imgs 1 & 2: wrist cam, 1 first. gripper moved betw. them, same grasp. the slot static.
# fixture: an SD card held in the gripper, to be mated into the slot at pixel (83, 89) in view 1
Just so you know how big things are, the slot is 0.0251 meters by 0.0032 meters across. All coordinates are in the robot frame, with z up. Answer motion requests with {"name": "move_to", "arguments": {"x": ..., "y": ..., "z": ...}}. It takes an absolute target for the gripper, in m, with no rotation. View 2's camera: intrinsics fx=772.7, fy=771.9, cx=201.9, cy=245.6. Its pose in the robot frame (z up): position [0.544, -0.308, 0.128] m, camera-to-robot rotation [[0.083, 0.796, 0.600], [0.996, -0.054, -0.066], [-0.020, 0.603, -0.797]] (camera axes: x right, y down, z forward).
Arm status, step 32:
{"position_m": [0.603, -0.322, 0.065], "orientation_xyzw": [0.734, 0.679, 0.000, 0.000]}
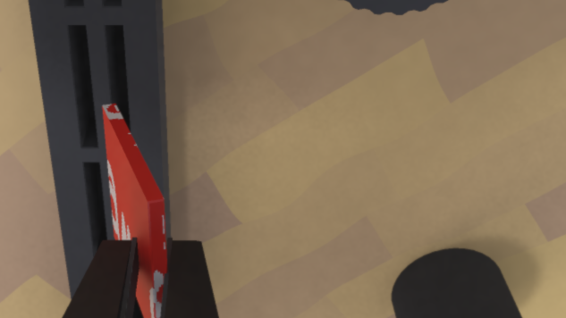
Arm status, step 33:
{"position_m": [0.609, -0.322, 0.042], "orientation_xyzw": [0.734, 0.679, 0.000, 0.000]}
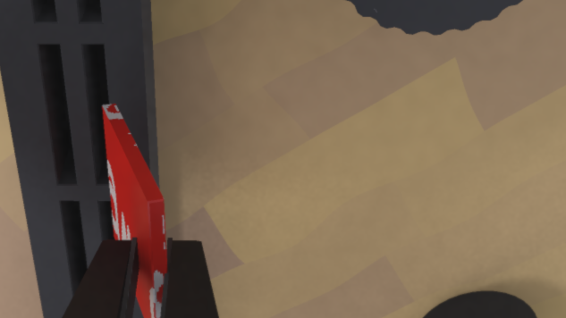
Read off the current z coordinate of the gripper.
0.042
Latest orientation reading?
[0.734, 0.679, 0.000, 0.000]
